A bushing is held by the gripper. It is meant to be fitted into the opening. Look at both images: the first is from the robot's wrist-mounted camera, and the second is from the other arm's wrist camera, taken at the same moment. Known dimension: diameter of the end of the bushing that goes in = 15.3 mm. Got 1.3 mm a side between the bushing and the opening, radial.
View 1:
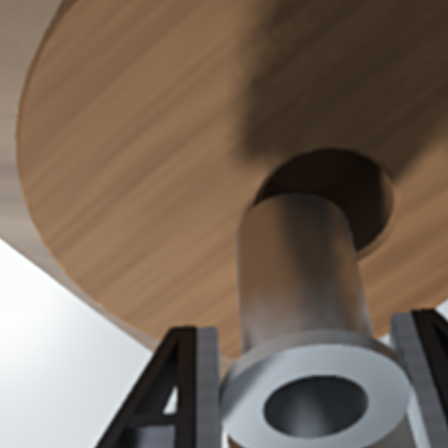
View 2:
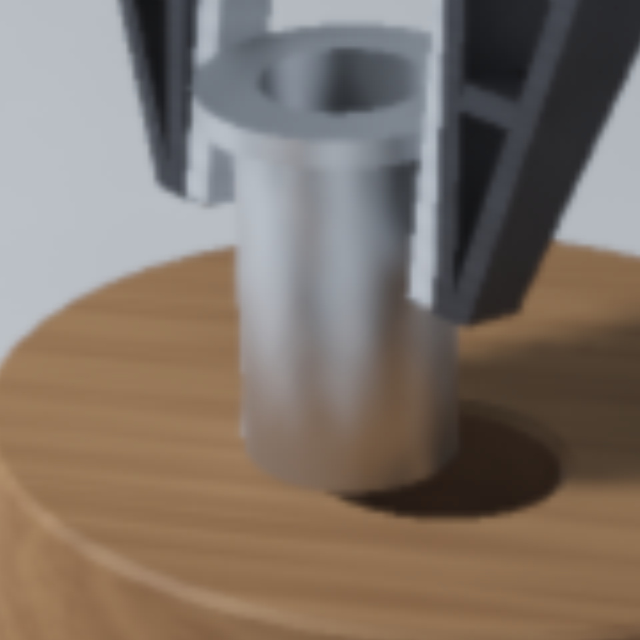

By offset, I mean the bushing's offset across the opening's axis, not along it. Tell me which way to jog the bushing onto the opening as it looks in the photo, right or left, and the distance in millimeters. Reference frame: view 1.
Right, 5.2 millimeters
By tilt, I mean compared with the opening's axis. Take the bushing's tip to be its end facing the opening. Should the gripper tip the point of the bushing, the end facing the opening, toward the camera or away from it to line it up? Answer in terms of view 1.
Away from it
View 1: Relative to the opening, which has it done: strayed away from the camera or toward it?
away
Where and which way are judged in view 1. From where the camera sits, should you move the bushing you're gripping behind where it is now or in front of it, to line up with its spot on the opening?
In front
